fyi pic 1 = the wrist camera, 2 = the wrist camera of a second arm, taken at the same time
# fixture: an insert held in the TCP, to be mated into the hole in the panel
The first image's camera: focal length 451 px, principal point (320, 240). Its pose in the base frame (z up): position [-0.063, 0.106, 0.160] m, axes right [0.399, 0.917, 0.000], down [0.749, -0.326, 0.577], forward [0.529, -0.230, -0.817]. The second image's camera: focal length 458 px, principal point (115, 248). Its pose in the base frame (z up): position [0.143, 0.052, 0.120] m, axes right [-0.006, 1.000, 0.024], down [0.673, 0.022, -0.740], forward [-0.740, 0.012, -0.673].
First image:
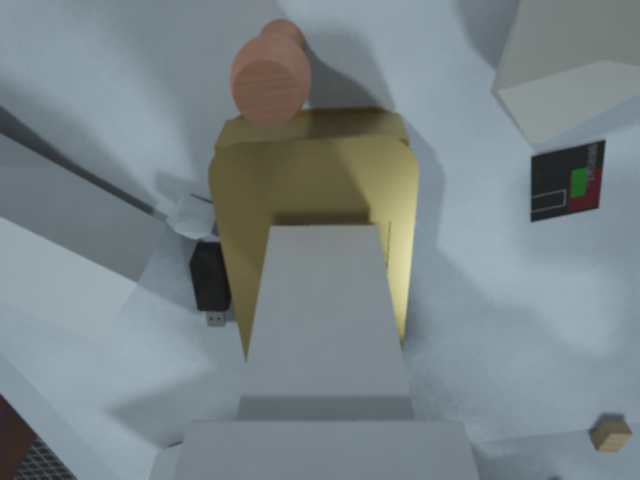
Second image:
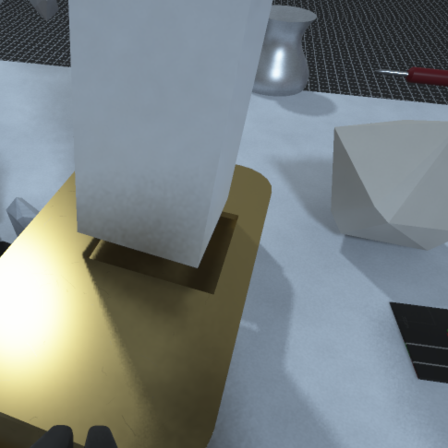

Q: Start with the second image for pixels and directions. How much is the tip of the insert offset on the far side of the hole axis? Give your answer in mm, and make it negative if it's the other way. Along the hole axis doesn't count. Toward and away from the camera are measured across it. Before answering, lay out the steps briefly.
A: The second image: tip at (156, 214), hole at (166, 235)
The first image: tip at (324, 268), hole at (337, 265)
Let g be the gap along the axis, d the offset away from the second image's camera, and s the offset to the right in the second image
s ≈ -3.9 mm
In the second image it looks 6.0 mm out along the axis: 0.77 g + 0.64 d + 0.01 s = 6.0
In the first image it looks 0.7 mm out along the axis: 0.62 g - 0.77 d - 0.16 s = 0.7
Solving: g = 4.7 mm, d = 3.7 mm
Final answer: 3.7

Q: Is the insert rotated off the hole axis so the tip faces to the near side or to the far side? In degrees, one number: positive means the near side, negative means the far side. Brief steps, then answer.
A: If it were straight, the insert would be seen about 52° from end-on
It's seen about 53° from end-on
Its rear end leans 53 - 52 = 1° to the far side, so its tip points to the near side
Final answer: 1

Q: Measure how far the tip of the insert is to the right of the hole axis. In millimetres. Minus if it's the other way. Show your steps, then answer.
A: Tip at (156, 214), hole at (166, 235)
Gap along the axis ≈ 4.7 mm
Pushed straight in, it lands at (155, 226)
Its miss has a component of 12.6 px left
Scale that way ≈ 3.21 px/mm
Offset = 12.6 / 3.21 = 3.9 mm
Final answer: -3.9
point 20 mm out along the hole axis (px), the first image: (339, 302)
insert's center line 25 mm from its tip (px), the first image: (324, 317)
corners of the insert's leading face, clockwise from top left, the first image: (270, 225), (378, 225), (372, 305), (277, 305)
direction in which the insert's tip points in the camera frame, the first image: [0.01, -0.56, 0.83]
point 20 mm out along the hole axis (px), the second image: (174, 180)
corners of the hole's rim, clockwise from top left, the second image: (130, 188), (238, 215), (213, 294), (86, 257)
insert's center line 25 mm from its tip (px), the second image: (164, 141)
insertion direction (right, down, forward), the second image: [-0.02, 0.74, 0.67]
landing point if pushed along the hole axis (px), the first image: (324, 260)
